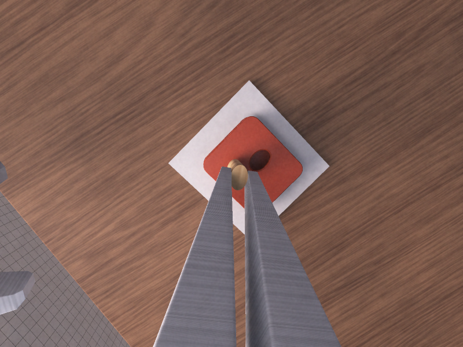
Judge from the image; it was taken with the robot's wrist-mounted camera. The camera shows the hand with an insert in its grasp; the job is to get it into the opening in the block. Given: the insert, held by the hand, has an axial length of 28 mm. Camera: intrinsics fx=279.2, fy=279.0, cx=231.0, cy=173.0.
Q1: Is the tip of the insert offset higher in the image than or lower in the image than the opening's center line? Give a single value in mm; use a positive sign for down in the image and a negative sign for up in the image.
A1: 5.8

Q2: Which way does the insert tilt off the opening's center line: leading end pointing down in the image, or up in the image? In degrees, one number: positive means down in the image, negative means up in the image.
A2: -0.1

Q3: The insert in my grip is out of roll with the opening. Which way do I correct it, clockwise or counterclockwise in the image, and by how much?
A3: Clockwise, by 35.4°.

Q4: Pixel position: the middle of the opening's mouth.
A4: [260, 160]

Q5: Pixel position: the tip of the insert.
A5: [234, 169]

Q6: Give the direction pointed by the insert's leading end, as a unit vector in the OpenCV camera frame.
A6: [-0.08, -0.16, 0.98]

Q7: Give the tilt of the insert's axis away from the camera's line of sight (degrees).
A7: 10.1°

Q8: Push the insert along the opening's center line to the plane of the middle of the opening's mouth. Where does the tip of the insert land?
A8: [234, 169]
